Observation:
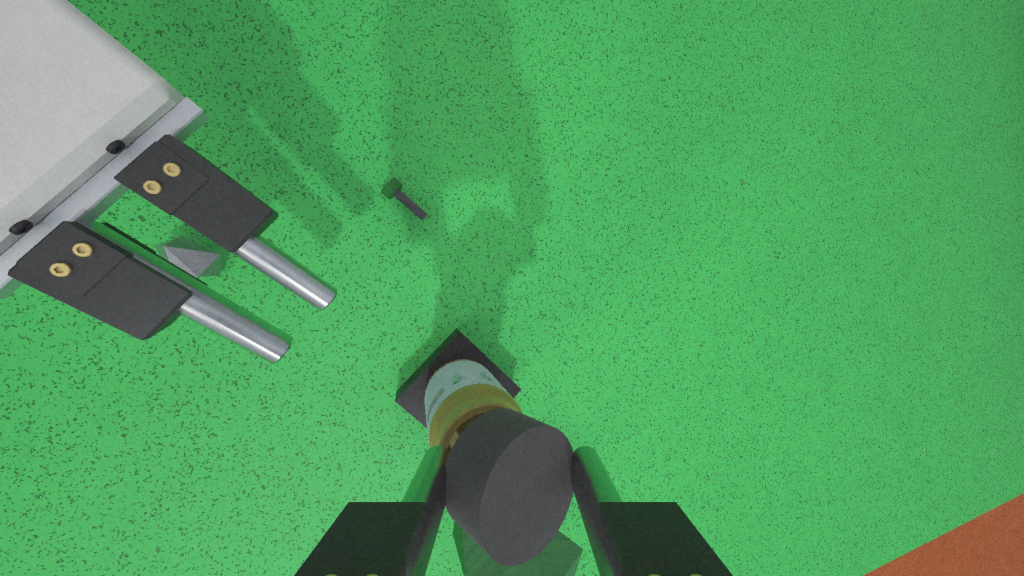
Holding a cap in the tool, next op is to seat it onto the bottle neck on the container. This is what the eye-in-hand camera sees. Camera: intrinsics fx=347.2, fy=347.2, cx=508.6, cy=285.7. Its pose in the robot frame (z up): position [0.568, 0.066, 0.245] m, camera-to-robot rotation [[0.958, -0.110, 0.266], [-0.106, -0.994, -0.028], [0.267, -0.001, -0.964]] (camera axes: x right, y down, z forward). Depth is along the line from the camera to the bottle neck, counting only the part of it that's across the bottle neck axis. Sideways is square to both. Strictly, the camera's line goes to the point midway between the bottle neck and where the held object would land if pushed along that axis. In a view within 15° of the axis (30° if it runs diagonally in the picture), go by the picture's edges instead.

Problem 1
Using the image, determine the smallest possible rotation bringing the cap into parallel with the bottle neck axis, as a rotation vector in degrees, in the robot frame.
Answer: [-3, -24, 0]
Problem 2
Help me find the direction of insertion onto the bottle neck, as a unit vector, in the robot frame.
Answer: [0.00, 0.00, -1.00]
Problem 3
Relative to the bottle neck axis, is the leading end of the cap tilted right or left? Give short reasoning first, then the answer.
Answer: Leading end at [492, 466]
20 mm back along its center line: [527, 489]
If it were straight, that would be at [506, 496]
The difference has a component of 23.0 px right
At about 3.06 px/mm, that's 23.0 / 3.06 = 7.5 mm
Its rear end leans asin(7.5 / 20) = 22° that way, so its leading end points left
=> left
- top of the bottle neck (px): [486, 452]
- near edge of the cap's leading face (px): [475, 418]
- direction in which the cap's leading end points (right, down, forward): [-0.64, 0.00, 0.77]
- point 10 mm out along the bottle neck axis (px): [492, 463]
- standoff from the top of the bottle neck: 11.9 mm
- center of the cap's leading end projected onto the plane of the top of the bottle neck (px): [486, 451]
